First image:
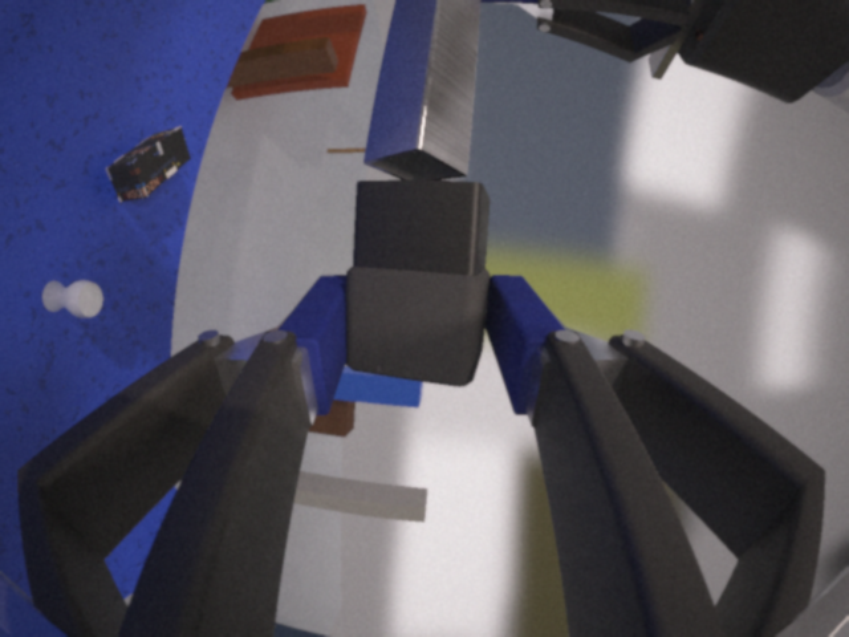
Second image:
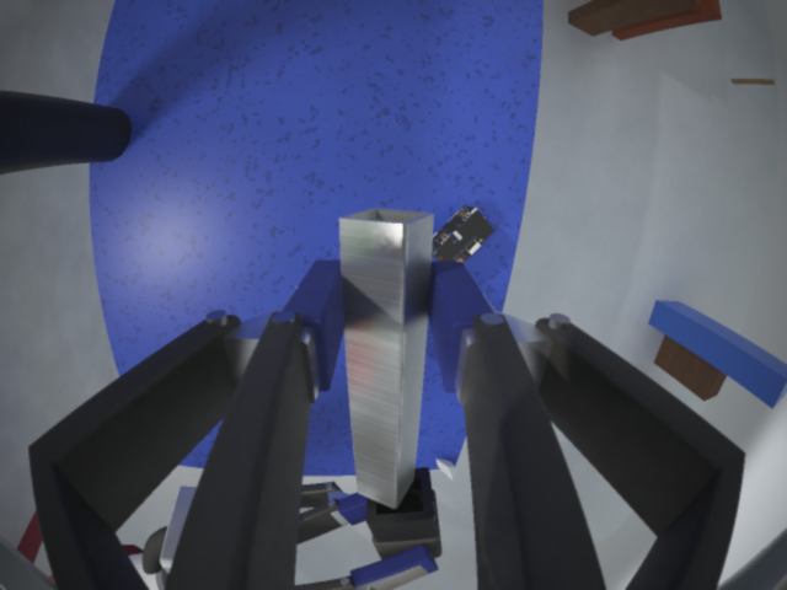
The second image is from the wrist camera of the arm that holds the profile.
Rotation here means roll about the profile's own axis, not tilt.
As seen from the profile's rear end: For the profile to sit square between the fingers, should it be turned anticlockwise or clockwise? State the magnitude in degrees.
anticlockwise, 27 degrees
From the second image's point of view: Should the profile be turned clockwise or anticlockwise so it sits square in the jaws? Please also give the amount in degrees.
anticlockwise, 27 degrees
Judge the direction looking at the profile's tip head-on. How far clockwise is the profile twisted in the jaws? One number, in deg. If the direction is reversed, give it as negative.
-27
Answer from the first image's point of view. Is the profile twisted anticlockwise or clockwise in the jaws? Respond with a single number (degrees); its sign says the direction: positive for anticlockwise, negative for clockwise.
27
